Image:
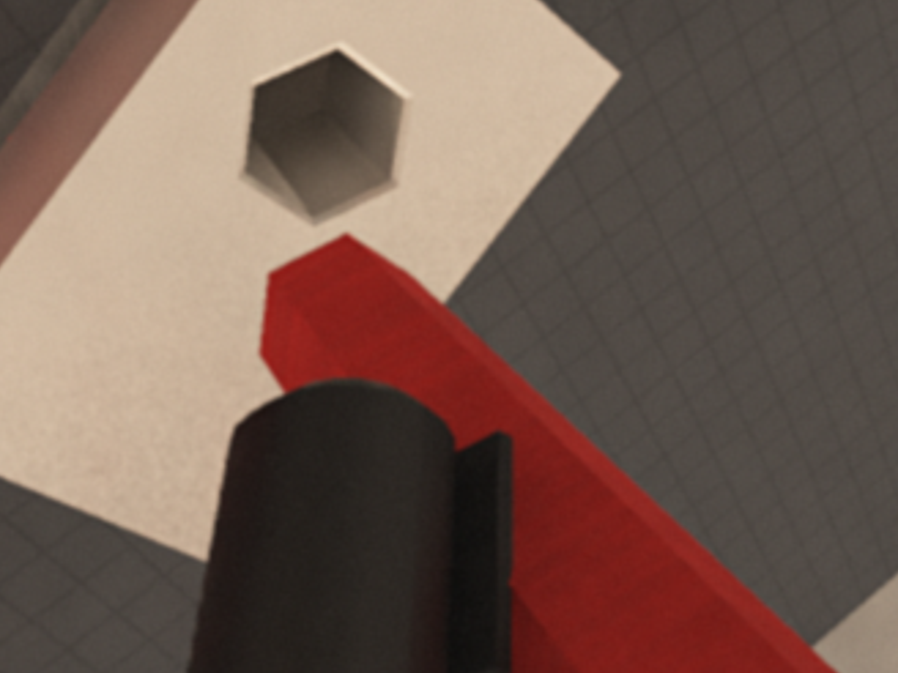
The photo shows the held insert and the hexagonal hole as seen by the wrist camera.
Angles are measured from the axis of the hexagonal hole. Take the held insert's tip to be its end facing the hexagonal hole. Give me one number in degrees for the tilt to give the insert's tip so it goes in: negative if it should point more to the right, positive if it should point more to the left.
-2°
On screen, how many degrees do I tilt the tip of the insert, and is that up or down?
3°, up
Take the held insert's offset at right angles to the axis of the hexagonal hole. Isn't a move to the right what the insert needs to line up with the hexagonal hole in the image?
Yes
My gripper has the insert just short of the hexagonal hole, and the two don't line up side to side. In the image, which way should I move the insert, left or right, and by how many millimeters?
Right, 5.6 mm
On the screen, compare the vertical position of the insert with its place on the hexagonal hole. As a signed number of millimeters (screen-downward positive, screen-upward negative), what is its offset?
+12.2 mm
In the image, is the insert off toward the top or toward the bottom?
Bottom
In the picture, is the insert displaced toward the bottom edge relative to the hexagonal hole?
Yes
